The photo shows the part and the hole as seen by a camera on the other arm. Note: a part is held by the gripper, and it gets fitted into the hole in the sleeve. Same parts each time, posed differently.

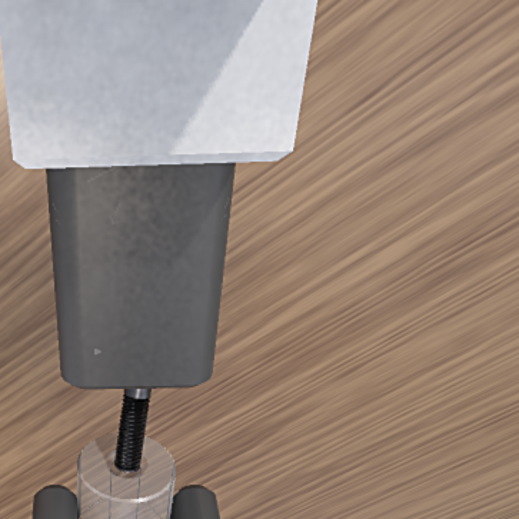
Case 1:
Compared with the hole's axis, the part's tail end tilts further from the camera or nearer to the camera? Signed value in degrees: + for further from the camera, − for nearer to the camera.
17

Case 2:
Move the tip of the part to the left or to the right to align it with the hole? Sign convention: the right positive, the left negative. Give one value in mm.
-0.1

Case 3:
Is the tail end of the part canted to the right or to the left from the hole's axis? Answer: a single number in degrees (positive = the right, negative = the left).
4

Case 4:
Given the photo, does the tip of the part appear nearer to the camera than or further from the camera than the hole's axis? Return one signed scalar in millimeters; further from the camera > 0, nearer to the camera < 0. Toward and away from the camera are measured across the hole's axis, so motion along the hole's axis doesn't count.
-1.9
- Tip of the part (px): (126, 466)

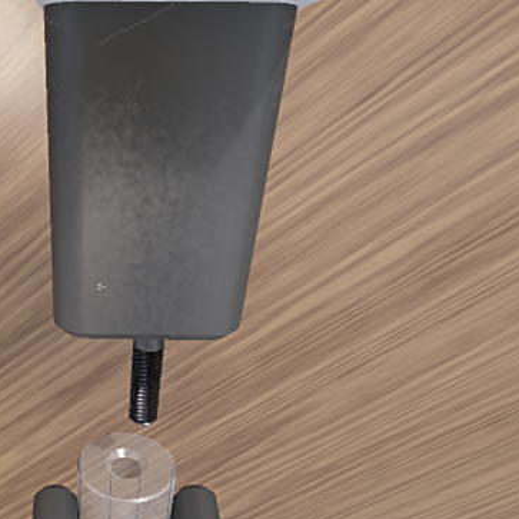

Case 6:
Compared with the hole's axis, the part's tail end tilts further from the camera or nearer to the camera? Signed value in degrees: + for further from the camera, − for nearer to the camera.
0

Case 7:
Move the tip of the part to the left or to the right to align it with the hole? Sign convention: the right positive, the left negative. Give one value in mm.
-2.4

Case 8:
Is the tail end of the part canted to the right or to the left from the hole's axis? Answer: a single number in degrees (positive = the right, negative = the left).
0

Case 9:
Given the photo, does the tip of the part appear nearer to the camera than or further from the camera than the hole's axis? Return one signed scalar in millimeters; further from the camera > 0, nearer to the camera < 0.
-2.7
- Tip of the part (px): (142, 416)

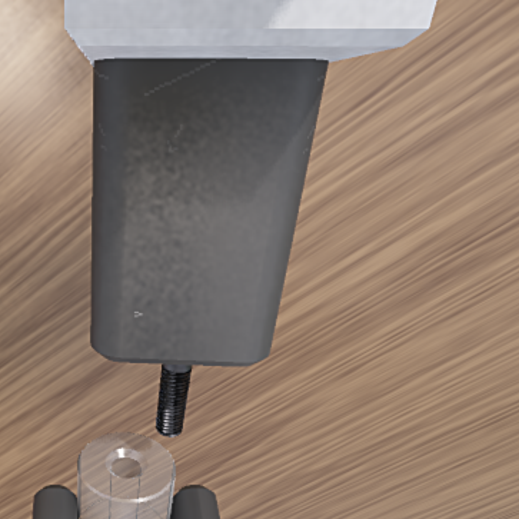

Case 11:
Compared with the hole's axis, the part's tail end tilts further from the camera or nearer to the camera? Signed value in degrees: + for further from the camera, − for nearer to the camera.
-4

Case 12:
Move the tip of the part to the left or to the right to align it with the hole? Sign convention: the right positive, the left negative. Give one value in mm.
-7.2

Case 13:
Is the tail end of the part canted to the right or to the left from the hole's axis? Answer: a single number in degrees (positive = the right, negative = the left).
1
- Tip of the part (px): (168, 428)

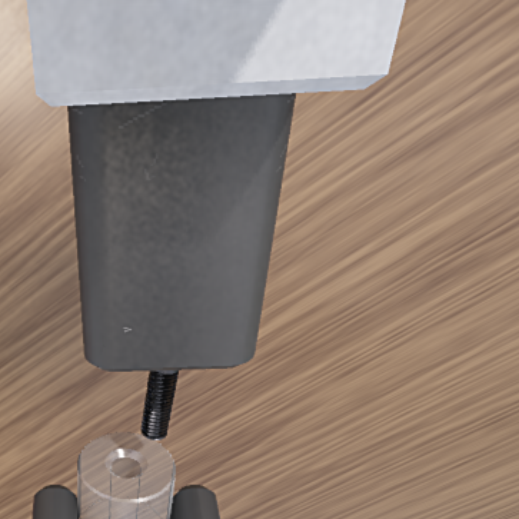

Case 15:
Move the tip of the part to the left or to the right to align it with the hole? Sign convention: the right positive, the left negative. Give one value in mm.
-4.6

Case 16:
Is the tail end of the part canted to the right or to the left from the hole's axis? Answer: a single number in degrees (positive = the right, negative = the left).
3

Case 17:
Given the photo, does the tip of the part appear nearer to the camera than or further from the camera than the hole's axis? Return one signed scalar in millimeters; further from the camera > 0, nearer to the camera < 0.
0.9
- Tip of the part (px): (153, 432)
